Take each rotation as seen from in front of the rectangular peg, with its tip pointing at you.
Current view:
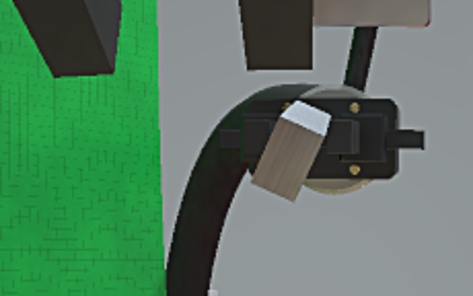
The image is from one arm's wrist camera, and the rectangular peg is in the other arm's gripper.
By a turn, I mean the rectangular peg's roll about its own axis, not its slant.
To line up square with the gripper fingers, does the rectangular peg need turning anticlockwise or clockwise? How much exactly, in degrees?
25° anticlockwise
